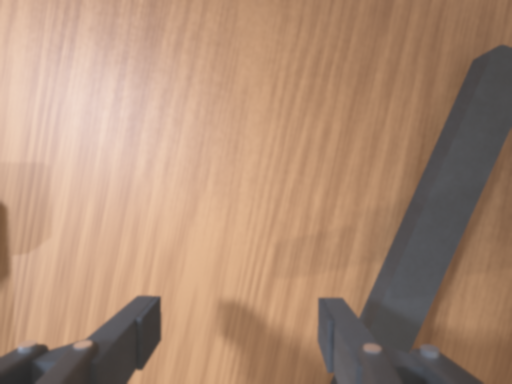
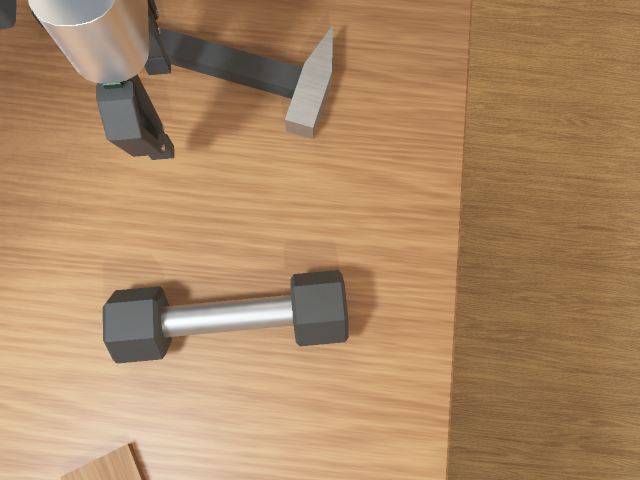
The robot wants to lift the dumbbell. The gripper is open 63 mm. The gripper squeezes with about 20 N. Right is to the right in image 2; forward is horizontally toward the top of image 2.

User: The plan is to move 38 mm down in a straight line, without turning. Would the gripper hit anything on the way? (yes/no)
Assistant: no
